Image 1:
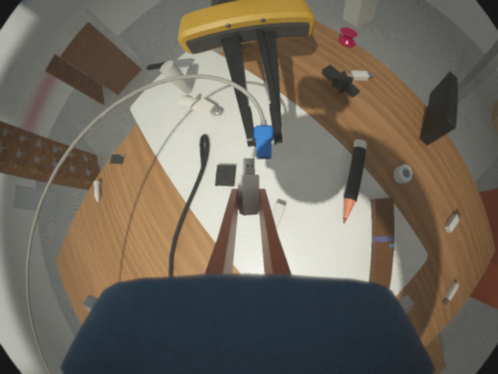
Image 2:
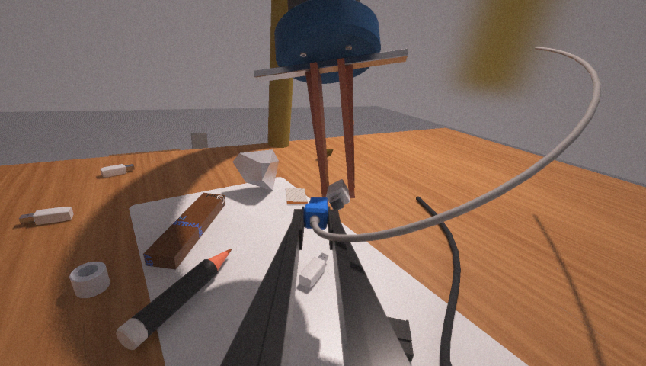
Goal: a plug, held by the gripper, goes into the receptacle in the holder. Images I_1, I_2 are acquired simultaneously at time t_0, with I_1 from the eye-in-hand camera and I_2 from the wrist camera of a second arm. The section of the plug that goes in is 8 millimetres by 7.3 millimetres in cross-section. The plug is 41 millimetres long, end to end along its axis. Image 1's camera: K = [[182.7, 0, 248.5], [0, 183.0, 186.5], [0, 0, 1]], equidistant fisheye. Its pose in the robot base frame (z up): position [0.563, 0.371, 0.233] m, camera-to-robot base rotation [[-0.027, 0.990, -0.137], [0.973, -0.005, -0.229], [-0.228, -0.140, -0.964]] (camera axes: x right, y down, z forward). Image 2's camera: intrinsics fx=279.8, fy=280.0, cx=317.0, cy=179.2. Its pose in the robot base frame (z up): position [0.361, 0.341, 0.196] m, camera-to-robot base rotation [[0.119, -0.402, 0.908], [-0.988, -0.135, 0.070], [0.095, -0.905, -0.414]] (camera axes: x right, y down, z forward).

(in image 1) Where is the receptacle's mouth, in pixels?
(264, 157)
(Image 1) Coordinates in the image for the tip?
(247, 158)
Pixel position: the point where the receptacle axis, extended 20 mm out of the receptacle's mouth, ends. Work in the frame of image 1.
(264, 185)
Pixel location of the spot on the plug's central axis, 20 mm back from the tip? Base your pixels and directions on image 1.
(248, 185)
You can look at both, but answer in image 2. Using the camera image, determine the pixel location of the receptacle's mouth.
(319, 204)
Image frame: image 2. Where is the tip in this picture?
(337, 205)
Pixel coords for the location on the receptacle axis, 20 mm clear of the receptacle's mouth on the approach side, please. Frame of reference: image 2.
(321, 194)
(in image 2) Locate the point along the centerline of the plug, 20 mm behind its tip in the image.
(338, 195)
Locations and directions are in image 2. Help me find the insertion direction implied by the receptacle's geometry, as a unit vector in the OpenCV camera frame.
[-0.11, 0.29, -0.95]
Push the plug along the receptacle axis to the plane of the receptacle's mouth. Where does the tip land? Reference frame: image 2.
(337, 205)
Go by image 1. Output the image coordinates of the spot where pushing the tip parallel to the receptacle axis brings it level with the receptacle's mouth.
(247, 158)
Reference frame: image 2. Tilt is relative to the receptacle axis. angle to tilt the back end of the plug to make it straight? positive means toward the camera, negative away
+3°
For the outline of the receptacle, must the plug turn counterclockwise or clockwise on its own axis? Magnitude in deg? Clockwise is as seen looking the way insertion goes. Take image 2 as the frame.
counterclockwise, 30°
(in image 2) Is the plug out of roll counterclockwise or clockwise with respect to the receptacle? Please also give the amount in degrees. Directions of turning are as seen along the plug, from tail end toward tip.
clockwise, 30°
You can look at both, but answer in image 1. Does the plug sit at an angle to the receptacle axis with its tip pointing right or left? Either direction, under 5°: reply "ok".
ok
